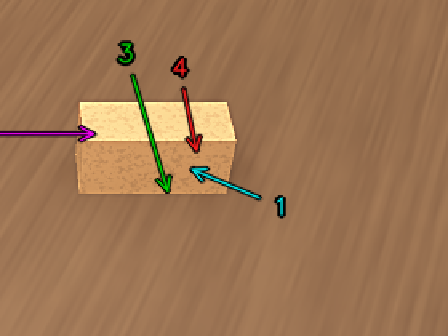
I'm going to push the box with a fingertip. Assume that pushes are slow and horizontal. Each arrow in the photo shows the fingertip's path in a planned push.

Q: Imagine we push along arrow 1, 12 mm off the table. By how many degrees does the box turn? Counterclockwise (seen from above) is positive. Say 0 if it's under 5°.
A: 17
